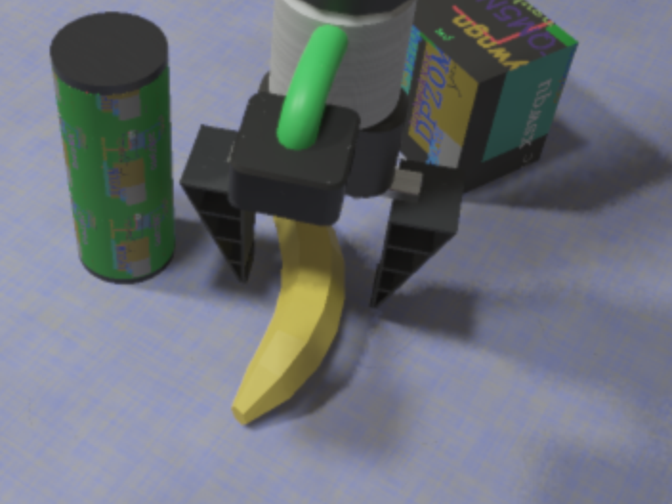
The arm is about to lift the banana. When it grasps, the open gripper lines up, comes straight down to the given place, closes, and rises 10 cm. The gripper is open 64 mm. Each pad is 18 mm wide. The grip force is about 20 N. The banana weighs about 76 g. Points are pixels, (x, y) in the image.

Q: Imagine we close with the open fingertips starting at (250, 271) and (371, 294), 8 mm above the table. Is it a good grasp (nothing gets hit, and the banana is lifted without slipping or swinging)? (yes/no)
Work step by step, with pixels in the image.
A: Way in: clear.
The fingers overlap it by 20 mm from their tips.
Width at the pads: 36 mm
Once gripped, the pads press on it head-on.
Weight: about 76 g
Center of mass: (300, 291), 14 mm horizontally from the middle of where it's gripped
The pads can hold that.
Answer: yes
